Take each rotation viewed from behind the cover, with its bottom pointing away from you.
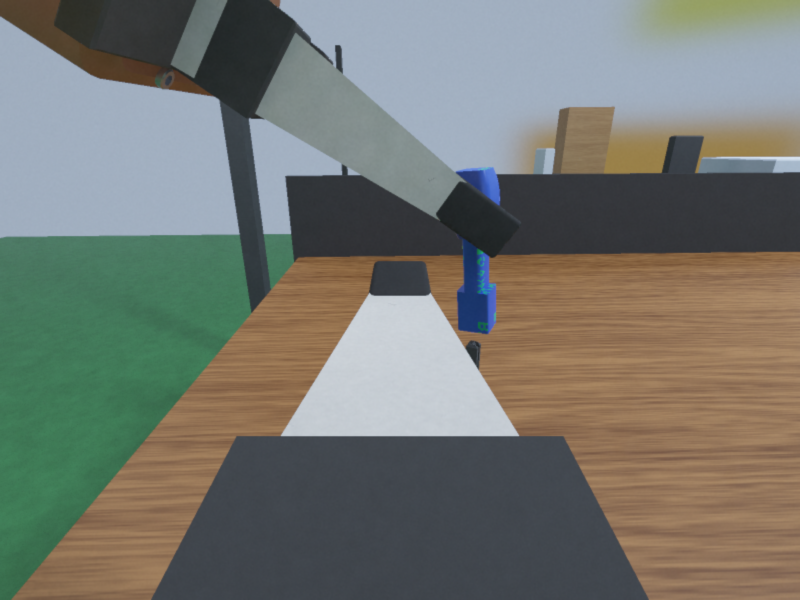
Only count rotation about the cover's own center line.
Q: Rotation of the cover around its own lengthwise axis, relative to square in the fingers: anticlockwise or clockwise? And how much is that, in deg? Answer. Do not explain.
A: 28.3° clockwise

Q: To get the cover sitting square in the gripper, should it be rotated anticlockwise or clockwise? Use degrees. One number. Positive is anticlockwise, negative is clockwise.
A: +28.3
